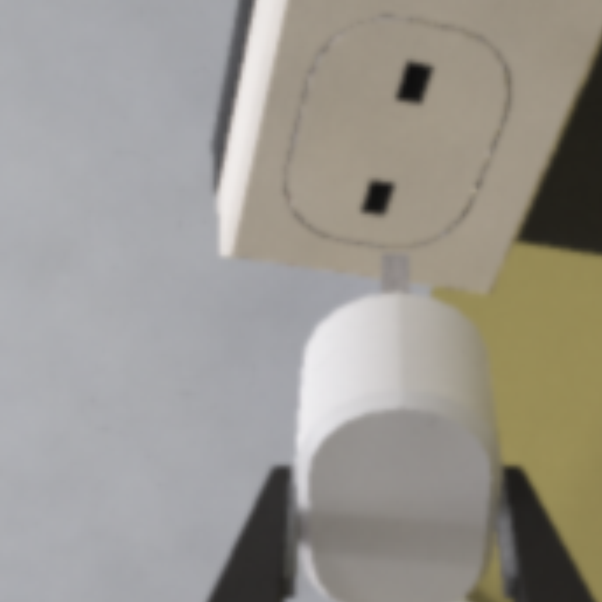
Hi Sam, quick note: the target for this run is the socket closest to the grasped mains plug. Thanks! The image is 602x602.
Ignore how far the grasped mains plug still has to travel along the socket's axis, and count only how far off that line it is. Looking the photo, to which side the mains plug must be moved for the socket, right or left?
Right

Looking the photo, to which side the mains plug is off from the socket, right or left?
Left

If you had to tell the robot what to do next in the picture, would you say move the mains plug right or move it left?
I'd say move it right.

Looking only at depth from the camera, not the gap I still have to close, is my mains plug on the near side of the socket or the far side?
It's on the far side.

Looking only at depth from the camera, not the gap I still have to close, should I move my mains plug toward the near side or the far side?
Toward the near side.

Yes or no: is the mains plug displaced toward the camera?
No

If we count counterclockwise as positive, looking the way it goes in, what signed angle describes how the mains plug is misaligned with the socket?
15°

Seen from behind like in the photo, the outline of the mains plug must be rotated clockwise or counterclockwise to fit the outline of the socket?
clockwise

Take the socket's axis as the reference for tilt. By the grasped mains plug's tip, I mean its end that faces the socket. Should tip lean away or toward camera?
toward

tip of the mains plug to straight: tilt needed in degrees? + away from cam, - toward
-7°

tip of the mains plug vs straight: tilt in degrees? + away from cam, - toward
+7°

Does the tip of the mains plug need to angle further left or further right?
Further left

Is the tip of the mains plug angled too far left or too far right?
Too far right
